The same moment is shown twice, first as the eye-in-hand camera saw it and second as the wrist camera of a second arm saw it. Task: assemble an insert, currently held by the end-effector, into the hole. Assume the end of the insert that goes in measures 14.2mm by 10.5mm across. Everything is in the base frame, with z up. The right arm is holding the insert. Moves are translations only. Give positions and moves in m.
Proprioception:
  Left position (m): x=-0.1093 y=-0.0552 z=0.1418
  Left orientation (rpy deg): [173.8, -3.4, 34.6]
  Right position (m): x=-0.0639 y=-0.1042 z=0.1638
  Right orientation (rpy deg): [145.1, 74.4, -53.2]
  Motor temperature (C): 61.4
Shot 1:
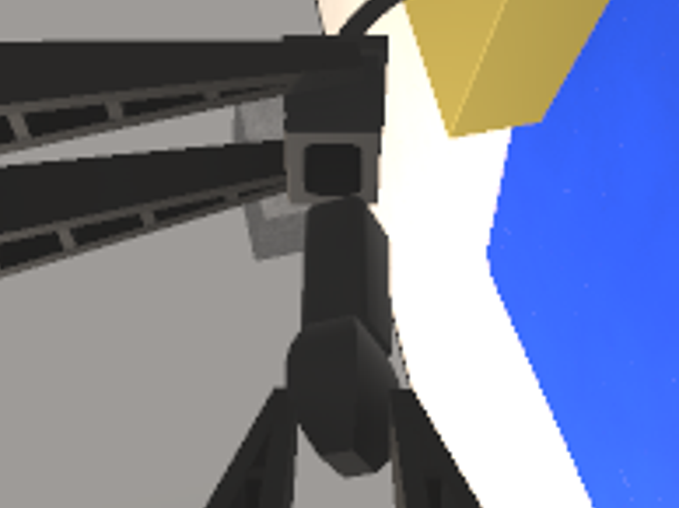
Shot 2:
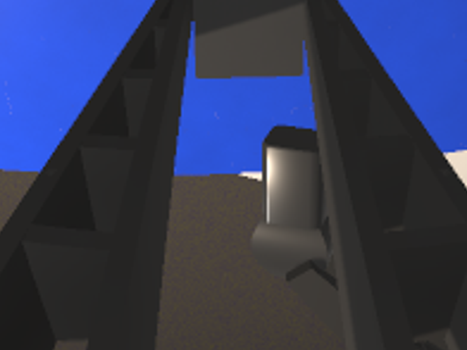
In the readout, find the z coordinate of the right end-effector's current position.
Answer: 0.1638
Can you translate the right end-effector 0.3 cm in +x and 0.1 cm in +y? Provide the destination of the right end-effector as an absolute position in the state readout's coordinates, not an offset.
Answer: x=-0.0609 y=-0.1032 z=0.1638
